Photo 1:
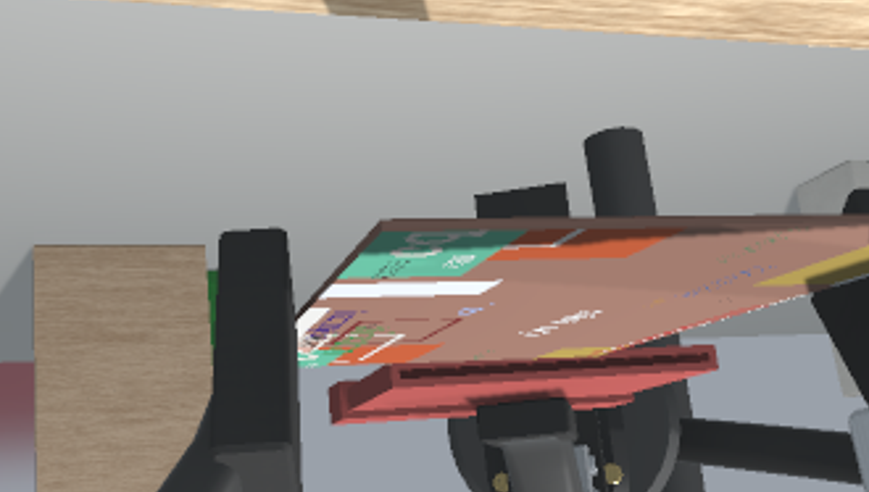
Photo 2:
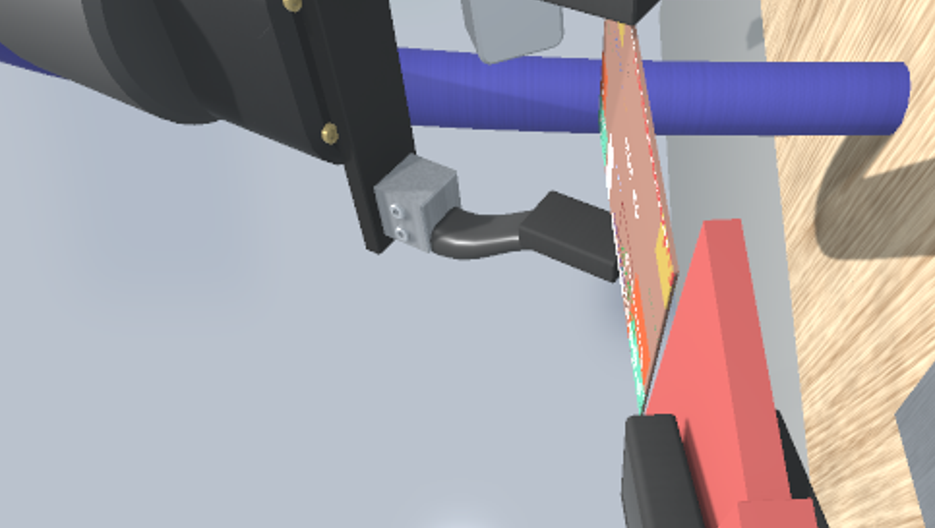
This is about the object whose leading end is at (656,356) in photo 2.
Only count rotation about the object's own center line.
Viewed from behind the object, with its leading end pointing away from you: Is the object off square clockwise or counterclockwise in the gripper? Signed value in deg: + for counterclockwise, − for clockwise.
-1
